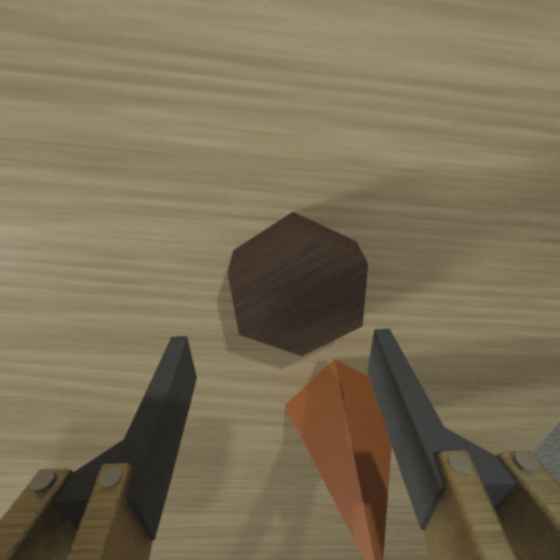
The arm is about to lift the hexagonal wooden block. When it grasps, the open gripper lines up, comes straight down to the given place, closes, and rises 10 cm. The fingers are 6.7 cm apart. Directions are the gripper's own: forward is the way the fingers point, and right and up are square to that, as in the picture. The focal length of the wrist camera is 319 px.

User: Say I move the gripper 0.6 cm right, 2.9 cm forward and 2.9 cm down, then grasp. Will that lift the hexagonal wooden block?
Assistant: No

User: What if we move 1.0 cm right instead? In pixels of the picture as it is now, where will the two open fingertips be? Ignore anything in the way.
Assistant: (219, 357) and (397, 350)

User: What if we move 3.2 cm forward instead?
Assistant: (207, 307) and (352, 302)
